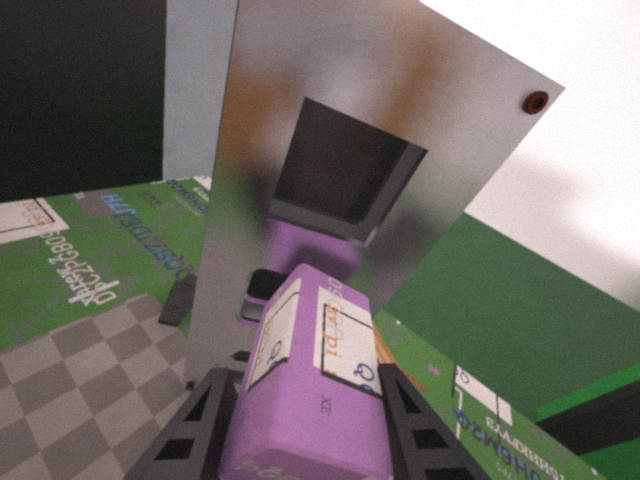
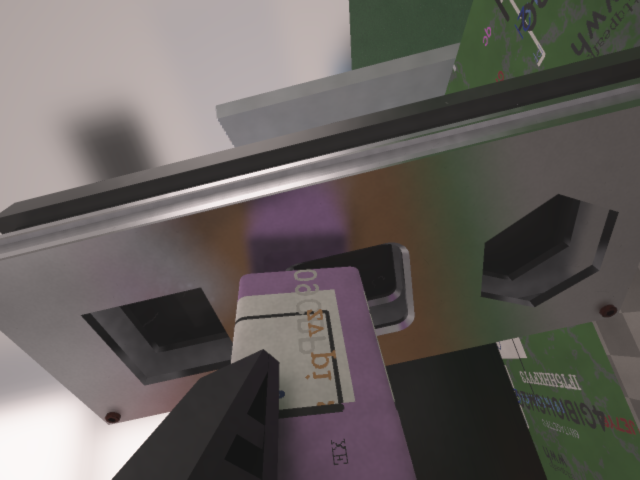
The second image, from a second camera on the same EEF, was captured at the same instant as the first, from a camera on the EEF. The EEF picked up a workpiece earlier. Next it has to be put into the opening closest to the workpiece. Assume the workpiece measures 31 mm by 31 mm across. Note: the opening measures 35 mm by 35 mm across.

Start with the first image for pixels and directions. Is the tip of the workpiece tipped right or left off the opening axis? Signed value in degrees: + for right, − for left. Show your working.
Tip at [314, 302]
50 mm back along its center line: [300, 466]
If it were straight, that would be at [319, 469]
The difference has a component of 19.0 px left
At about 4.26 px/mm, that's 19.0 / 4.26 = 4.5 mm
Its tail end leans asin(4.5 / 50) = 5° that way, so its tip points right
Answer: 5
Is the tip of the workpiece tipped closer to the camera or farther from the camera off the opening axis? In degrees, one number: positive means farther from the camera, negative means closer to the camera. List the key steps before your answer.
If it were straight, the workpiece would be seen about 50° from end-on
It's seen about 48° from end-on
Its tail end leans 50 - 48 = 2° closer to the camera, so its tip points farther from the camera
Answer: 2
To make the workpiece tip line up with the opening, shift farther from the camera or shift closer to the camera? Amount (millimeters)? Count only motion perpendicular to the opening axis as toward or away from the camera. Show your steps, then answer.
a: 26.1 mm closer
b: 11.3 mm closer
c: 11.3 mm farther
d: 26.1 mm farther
The first image: tip at [314, 302], opening at [284, 306]
The second image: tip at [301, 307], opening at [352, 300]
Let g be the gap along the axis, d the offset away from the first image's camera, and s the offset to the right in the first image
s ≈ 12.7 mm
In the first image it looks -2.3 mm out along the axis: 0.78 g + 0.62 d - 0.04 s = -2.3
In the second image it looks -14.5 mm across the axis (right is positive): 0.96 d - 0.29 s = -14.5
Solving: g = 6.7 mm, d = -11.3 mm
Answer: c
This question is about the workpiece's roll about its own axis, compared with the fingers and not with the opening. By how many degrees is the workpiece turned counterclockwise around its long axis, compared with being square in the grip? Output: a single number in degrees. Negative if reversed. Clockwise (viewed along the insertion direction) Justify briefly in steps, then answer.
Across its tip, its midline runs from [282, 286] to [344, 317]
Square in the fingers, that would run from [278, 300] to [352, 305]
So it's rolled about 32° clockwise
Answer: -32
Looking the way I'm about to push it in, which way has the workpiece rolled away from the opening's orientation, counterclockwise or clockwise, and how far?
Clockwise, 12°.
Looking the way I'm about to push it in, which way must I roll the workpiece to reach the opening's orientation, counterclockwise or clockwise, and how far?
Counterclockwise, 12°.
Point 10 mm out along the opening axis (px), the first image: [282, 326]
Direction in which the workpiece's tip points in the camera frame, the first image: [0.07, -0.57, 0.82]
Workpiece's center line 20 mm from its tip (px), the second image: [306, 372]
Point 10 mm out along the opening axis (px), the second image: [358, 324]
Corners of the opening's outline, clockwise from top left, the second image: [283, 271], [402, 244], [410, 325], [311, 346]
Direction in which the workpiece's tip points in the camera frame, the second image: [-0.11, -0.63, 0.77]
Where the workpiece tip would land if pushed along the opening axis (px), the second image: [300, 291]
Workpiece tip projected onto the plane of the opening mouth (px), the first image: [314, 289]
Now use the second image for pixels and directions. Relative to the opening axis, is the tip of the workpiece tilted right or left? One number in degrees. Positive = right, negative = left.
0
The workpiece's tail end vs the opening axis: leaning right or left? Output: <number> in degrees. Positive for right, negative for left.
0
